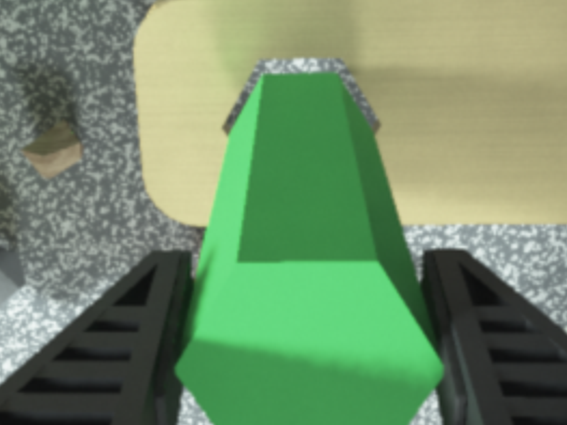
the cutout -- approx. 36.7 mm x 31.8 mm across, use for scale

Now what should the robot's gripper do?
Swing the grasped peg's tail end 3° farther from the camera, pivoting on its tip. Move the grasped peg 2 mm farther from the camera. Then push it straight in.
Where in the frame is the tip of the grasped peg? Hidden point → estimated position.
(300, 134)
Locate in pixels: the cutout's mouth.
(300, 126)
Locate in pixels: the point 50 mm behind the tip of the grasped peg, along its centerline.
(303, 215)
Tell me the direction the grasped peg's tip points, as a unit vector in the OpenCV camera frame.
[0.09, -0.31, 0.95]
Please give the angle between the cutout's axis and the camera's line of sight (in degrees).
18°
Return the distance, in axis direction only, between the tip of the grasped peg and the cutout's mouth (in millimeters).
11 mm
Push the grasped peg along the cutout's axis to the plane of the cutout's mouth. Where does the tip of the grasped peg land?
(300, 119)
